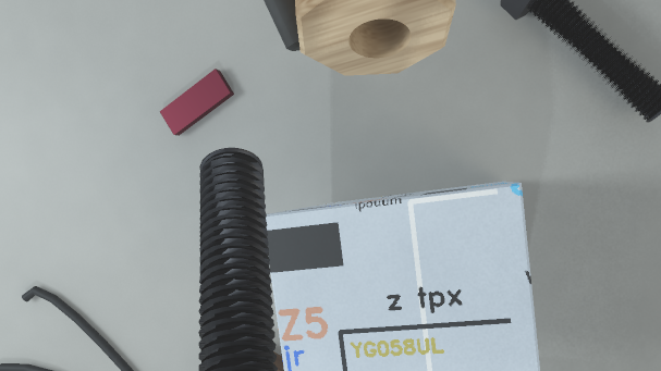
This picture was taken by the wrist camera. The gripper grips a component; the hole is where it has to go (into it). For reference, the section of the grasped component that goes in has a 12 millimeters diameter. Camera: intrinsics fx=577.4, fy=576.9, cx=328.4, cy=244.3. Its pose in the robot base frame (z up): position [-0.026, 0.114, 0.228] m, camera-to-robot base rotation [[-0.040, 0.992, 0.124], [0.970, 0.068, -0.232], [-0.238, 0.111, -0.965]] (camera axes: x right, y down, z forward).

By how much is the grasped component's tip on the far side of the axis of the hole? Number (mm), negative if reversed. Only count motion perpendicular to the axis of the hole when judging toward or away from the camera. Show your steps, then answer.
Leading end at (231, 166), hole at (379, 39)
Gap along the axis ≈ 26.1 mm
Pushed straight in, it lands at (233, 47)
Its miss has a component of 6.1 px further from the camera
Scale that way ≈ 3.11 px/mm
Offset = 6.1 / 3.11 = 2.0 mm
Final answer: 2.0
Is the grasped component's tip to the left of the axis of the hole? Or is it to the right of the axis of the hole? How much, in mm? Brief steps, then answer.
Leading end at (231, 166), hole at (379, 39)
Gap along the axis ≈ 26.1 mm
Pushed straight in, it lands at (233, 47)
Its miss has a component of 146.0 px to the left
Scale that way ≈ 5.0 px/mm
Offset = 146.0 / 5.0 = 29.2 mm
Final answer: 29.2 mm left
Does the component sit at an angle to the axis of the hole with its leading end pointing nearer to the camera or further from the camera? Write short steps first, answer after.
If it were straight, the component would be seen about 66° from end-on
It's seen about 50° from end-on
Its rear end leans 66 - 50 = 16° nearer to the camera, so its leading end points further from the camera
Final answer: further
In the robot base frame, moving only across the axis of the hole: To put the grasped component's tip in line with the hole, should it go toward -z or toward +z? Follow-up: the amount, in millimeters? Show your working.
Move to the right ≈ 29.2 mm, along [-0.06, 0.96, -0.27]
Move further from the camera ≈ -2.0 mm, along [0.41, -0.22, -0.89]
z: 29.2 × -0.27 + -2.0 × -0.89 = -6.1 mm
Final answer: 6.1 mm -z
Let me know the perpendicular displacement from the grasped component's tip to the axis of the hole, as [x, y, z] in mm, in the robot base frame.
[-2.6, 28.5, -6.1]
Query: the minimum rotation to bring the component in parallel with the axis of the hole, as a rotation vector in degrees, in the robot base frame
[1, 13, -8]
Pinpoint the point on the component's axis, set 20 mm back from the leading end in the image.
(234, 258)
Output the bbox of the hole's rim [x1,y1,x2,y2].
[348, 18, 410, 57]
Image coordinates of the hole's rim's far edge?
(376, 58)
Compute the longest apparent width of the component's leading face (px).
62
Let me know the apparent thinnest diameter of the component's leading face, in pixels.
39
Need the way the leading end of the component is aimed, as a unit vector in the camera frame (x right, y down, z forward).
[-0.11, -0.85, 0.52]
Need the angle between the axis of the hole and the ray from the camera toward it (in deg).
54
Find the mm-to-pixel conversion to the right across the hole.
5.0
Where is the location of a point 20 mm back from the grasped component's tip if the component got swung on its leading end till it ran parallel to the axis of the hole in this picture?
(230, 270)
